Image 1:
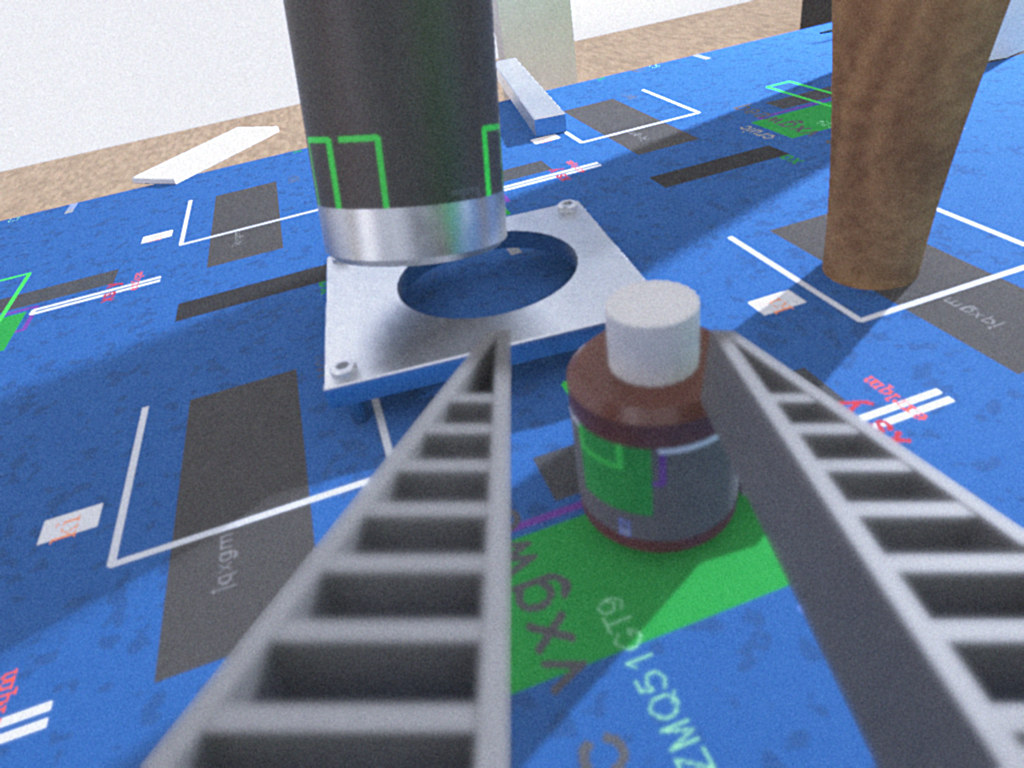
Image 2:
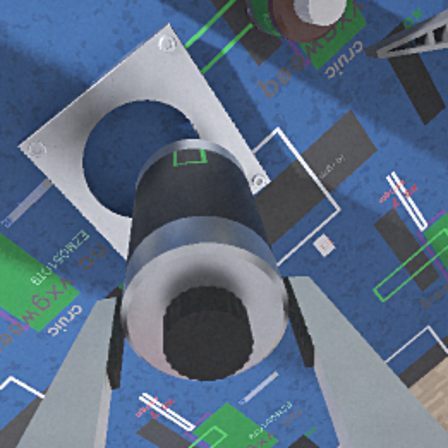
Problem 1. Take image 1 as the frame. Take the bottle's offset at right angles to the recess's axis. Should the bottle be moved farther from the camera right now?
Yes
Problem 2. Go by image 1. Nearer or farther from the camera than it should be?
nearer
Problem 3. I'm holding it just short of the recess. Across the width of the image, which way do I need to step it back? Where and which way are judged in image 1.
To the right.
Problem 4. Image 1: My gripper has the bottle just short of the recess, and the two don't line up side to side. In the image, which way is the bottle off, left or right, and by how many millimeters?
Left, 18.2 mm
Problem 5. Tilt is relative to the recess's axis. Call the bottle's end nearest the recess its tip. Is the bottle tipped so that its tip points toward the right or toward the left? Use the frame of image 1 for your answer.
Its tip points toward the left.
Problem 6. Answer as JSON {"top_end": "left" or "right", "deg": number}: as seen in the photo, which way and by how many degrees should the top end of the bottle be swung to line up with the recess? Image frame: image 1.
{"top_end": "left", "deg": 7}
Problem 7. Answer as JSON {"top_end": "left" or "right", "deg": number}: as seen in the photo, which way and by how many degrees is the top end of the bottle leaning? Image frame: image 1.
{"top_end": "right", "deg": 7}
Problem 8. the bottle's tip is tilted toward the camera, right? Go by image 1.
yes
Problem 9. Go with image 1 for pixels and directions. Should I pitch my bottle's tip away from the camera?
Yes.
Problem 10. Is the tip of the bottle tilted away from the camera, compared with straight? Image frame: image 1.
No
